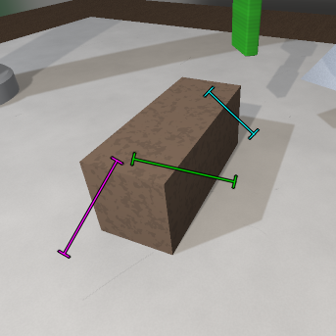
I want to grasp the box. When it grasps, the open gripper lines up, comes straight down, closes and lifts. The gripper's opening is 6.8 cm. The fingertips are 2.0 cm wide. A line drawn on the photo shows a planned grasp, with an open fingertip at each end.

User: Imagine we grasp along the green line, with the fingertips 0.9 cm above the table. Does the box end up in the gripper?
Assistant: Yes.
